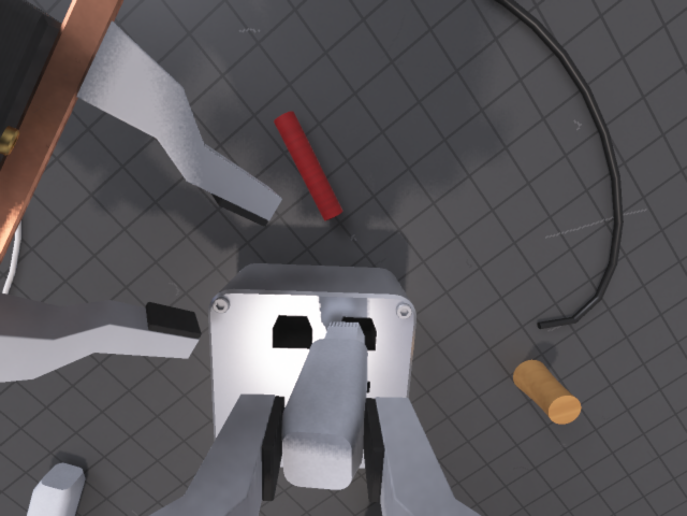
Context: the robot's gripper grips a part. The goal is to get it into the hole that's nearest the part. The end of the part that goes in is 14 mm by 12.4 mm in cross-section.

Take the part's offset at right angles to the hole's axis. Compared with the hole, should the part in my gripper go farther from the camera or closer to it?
It should go farther from the camera.
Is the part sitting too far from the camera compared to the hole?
No
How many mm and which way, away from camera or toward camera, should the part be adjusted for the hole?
0.8 mm away from the camera.
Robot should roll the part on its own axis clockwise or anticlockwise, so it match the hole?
clockwise
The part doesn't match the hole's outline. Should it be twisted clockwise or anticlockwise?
clockwise
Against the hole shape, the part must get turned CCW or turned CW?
CW
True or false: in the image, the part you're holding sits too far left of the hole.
True
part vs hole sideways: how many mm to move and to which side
4.4 mm, right
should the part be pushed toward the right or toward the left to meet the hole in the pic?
toward the right
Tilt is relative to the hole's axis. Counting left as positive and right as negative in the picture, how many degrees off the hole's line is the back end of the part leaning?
8°
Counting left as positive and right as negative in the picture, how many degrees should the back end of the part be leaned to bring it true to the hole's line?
-8°
